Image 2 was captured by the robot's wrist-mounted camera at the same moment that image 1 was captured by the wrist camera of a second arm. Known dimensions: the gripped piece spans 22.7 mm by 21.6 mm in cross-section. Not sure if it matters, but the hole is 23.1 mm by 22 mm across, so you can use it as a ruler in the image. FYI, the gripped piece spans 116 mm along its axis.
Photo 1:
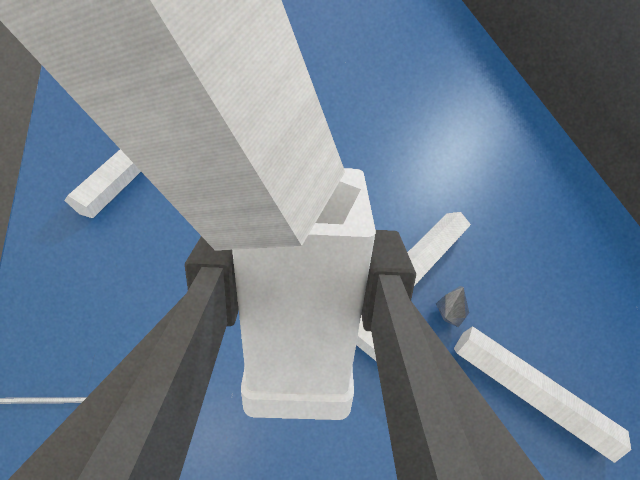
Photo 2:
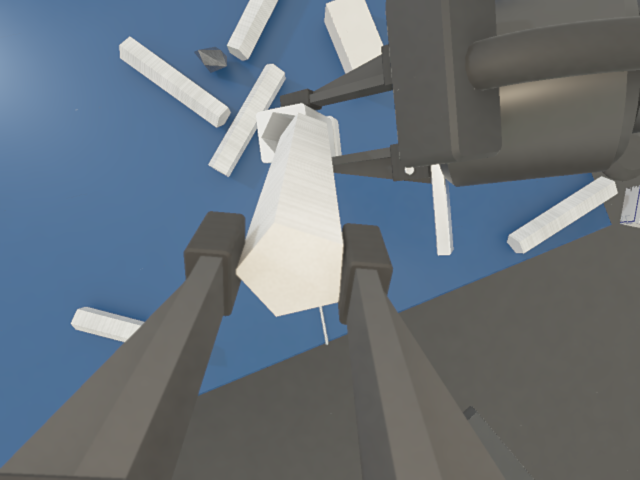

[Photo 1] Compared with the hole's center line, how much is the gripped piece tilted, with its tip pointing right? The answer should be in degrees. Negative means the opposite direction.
22.4

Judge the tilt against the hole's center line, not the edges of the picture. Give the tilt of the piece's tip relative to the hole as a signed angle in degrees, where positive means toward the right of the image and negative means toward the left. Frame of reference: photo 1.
+22.4°

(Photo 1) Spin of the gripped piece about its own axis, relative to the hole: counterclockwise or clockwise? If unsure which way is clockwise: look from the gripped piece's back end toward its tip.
clockwise

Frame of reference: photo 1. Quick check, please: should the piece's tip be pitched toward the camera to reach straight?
Yes

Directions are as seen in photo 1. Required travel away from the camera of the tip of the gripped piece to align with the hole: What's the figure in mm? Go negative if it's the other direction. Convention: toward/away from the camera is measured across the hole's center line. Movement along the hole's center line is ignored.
14.3

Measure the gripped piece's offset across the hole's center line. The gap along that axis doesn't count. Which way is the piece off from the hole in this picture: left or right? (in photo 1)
left

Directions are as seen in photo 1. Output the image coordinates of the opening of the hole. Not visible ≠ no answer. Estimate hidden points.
(305, 195)

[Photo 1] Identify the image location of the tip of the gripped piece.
(272, 197)

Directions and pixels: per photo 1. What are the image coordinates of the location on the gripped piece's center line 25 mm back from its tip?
(175, 39)

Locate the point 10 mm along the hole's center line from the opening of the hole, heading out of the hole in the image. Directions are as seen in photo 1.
(307, 147)

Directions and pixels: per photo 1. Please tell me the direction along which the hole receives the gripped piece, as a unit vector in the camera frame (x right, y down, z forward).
[-0.05, 0.81, 0.59]

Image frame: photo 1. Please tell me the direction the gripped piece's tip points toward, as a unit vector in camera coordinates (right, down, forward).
[0.32, 0.59, 0.75]

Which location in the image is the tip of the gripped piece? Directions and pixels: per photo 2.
(305, 137)

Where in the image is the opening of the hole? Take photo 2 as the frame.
(282, 133)

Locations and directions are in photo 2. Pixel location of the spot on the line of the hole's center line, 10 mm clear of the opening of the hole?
(274, 131)

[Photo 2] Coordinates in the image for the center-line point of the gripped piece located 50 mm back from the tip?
(302, 171)

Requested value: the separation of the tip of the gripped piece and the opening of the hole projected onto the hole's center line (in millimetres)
7.7 mm

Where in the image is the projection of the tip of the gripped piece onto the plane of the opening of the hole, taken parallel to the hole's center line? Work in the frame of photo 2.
(310, 139)

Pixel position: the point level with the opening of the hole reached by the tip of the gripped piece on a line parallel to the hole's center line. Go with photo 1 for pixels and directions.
(273, 237)
